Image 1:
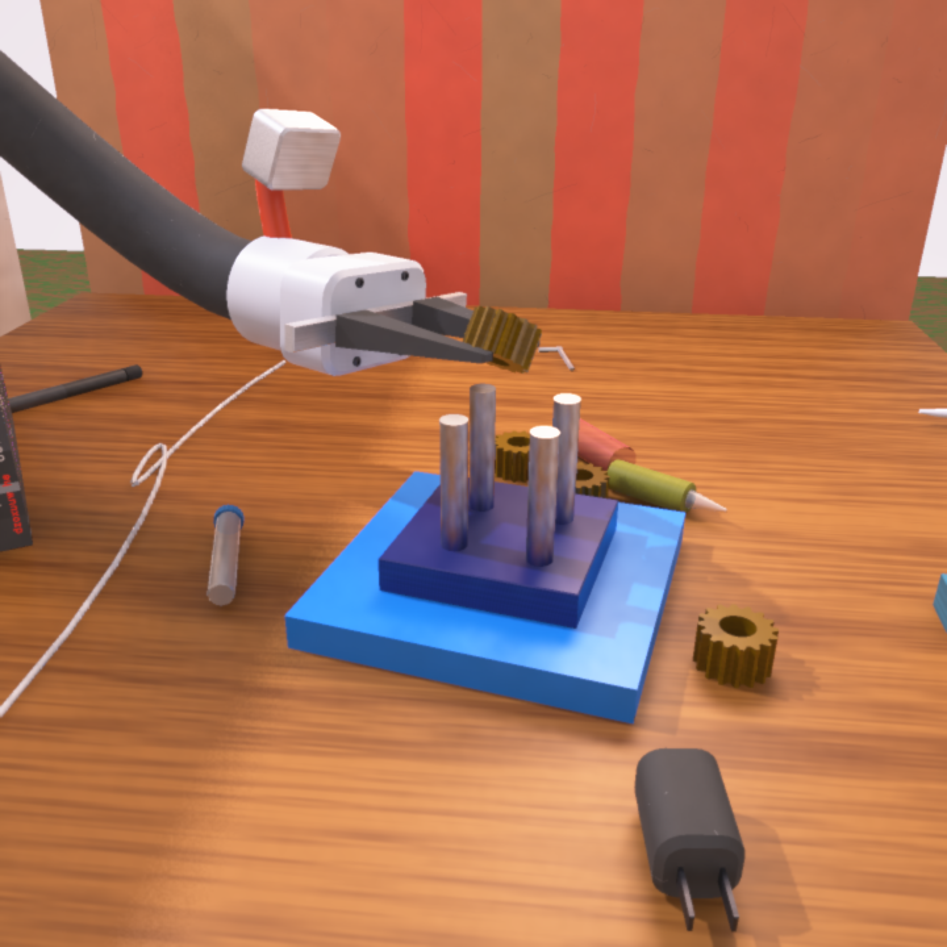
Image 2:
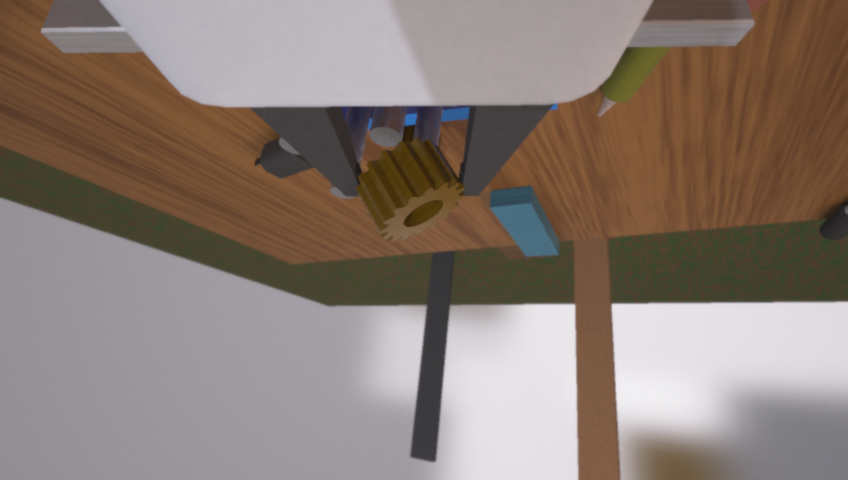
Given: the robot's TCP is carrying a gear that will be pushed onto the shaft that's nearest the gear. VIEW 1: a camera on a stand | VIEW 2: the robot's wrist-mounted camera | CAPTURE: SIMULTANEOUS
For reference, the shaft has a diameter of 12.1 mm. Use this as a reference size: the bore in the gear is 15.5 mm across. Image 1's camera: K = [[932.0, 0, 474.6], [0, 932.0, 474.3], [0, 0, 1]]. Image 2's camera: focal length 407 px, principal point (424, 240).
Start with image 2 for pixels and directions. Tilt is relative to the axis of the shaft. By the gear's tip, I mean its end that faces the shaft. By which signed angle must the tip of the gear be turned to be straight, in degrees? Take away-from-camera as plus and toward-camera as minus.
-7°
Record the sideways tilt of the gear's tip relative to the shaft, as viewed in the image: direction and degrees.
Left, 34°
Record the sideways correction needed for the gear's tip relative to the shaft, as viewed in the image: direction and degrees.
Right, 34°
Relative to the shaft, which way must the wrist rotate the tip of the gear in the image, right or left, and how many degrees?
Right, 34 degrees
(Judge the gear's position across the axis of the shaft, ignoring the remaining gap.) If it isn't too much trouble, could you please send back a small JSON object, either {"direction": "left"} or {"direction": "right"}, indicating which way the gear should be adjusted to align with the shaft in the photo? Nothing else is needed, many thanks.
{"direction": "left"}
